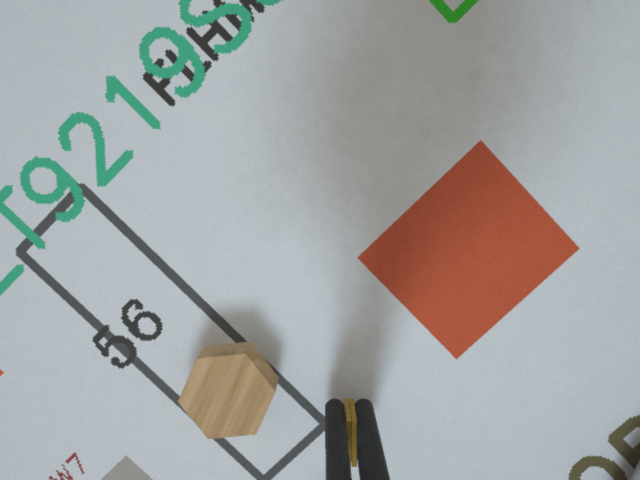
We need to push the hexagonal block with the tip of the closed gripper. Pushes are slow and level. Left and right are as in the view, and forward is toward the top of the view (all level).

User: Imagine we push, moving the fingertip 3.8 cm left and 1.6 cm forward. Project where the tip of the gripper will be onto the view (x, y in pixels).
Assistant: (249, 378)

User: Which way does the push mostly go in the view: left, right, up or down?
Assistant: left

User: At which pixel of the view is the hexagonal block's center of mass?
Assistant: (230, 389)

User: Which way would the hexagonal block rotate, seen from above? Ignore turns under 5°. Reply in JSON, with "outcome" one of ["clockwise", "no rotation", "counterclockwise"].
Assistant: {"outcome": "counterclockwise"}
